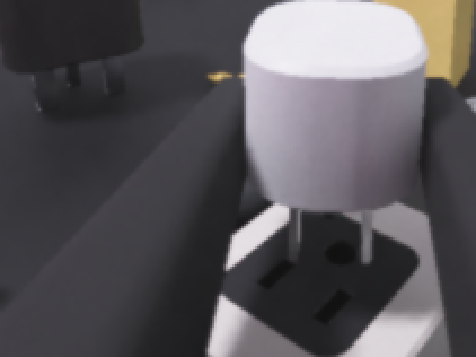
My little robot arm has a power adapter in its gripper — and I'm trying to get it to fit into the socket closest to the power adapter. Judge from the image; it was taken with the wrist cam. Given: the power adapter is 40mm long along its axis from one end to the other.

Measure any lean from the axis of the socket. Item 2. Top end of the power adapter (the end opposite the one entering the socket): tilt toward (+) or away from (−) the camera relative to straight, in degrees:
-2°
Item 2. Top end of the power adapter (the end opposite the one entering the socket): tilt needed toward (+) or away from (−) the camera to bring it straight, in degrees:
2°
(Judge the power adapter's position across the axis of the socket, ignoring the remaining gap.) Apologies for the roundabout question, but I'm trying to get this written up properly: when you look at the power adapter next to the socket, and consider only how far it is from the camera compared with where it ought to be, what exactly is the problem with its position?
It's too far from the camera
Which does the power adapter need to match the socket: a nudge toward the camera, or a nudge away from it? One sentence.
It needs a nudge toward the camera.
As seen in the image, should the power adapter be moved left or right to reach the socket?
Left
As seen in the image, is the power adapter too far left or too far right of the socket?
Too far right
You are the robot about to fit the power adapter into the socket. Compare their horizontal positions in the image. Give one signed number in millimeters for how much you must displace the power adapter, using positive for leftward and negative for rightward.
+1.6 mm
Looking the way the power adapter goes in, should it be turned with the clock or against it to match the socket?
With it
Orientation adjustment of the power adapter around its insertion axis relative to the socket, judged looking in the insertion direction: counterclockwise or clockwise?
clockwise
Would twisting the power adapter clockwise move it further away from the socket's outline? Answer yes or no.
No
